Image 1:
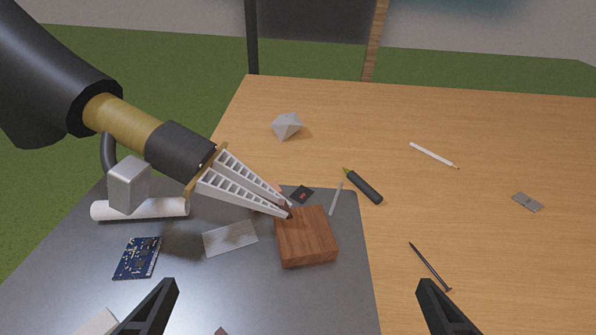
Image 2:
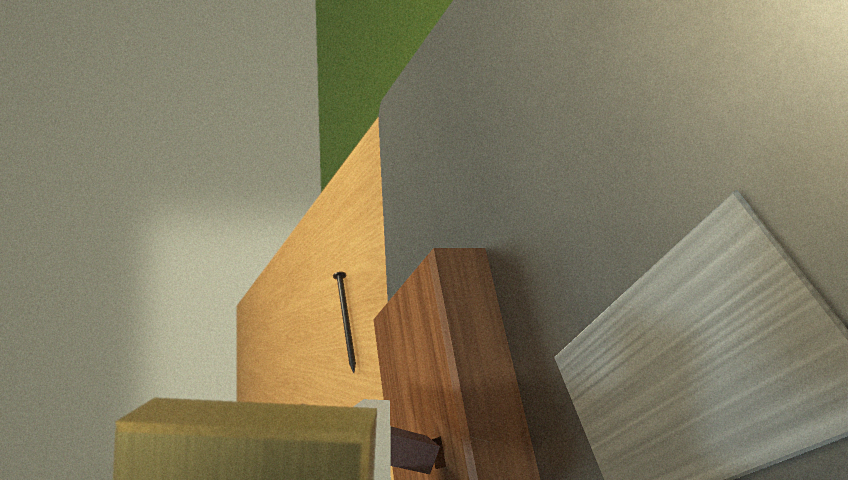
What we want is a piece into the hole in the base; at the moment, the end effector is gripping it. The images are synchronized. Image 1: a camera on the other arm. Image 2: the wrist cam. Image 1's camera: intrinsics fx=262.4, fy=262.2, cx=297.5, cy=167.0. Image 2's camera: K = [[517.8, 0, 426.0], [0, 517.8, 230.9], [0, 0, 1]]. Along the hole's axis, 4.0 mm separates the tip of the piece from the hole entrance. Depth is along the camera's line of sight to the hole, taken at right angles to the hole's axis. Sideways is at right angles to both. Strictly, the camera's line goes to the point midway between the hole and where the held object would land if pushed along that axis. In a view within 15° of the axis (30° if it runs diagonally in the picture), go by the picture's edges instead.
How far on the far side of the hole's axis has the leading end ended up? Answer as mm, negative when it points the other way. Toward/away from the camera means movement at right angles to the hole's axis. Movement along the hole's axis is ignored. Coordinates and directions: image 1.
-0.4
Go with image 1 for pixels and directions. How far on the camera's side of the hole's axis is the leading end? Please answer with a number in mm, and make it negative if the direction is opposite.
0.4
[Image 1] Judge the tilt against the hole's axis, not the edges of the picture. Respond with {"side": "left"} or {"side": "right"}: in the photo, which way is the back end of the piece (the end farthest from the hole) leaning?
{"side": "left"}
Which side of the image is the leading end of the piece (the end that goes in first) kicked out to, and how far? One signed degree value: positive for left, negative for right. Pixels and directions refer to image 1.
-10.2°
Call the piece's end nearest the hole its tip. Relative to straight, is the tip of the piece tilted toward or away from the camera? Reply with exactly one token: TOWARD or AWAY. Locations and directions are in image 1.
AWAY
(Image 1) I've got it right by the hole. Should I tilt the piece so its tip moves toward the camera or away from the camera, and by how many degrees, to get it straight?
Tip toward the camera, 20.2°
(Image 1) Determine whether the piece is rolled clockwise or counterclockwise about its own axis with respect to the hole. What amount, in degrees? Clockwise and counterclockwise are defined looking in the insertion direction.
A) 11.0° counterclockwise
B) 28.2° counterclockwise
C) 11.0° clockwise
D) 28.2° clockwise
D
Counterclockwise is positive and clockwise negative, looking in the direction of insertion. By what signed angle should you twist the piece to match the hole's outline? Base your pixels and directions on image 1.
+28.2°
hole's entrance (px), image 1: (289, 216)
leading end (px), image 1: (287, 214)
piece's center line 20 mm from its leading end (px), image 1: (284, 208)
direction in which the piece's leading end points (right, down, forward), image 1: [0.13, 0.50, 0.86]
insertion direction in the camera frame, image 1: [-0.05, 0.77, 0.64]
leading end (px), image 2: (428, 454)
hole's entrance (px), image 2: (438, 452)
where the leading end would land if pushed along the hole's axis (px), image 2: (441, 452)
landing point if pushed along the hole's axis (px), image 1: (287, 216)
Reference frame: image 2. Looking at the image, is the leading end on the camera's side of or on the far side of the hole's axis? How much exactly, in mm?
2.6 mm to the camera's side
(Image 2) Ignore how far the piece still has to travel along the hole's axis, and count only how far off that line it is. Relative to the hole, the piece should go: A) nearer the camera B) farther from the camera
B
